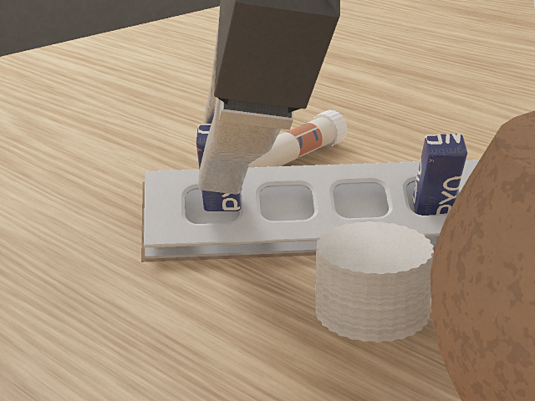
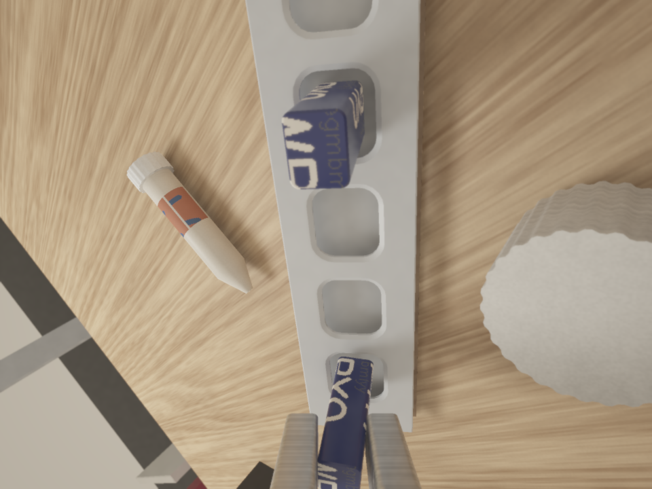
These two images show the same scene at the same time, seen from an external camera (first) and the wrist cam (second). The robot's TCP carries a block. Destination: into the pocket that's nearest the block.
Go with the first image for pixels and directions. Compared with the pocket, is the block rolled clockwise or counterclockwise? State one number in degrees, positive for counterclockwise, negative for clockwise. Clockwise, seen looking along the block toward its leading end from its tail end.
-5.4
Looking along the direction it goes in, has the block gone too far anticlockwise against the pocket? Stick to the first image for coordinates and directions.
No
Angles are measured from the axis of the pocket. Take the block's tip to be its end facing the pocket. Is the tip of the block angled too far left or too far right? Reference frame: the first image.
Too far right
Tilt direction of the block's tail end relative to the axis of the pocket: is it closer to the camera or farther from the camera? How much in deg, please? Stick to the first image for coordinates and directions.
1.8° farther
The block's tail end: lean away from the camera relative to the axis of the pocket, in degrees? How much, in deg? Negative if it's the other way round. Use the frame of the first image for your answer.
+1.8
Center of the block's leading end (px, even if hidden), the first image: [223, 200]
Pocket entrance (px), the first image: [212, 203]
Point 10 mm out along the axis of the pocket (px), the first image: [211, 188]
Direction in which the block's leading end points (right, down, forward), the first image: [0.03, 0.67, 0.75]
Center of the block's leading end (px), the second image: [355, 372]
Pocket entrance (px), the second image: [356, 378]
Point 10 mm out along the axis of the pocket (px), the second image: [354, 400]
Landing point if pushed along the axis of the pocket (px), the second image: [355, 369]
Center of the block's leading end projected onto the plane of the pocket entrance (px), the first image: [223, 203]
